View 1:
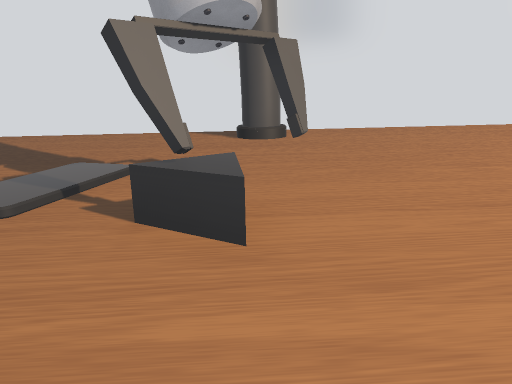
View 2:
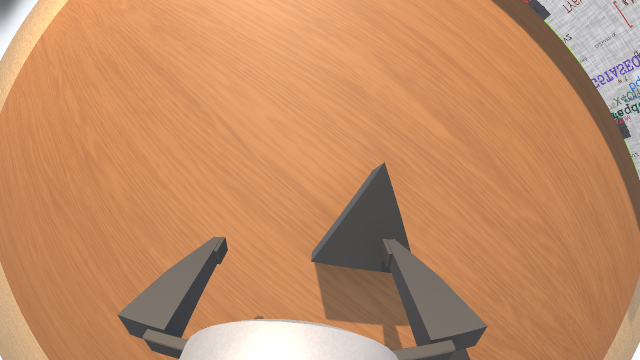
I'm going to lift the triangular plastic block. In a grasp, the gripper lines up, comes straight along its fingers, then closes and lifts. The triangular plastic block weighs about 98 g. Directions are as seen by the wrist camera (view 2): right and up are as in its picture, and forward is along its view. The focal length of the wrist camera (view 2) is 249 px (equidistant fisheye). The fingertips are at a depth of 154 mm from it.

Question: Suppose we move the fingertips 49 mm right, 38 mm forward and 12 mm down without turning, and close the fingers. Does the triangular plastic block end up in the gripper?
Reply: Yes

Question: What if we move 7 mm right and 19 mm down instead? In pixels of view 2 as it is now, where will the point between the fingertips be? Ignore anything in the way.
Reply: (314, 275)
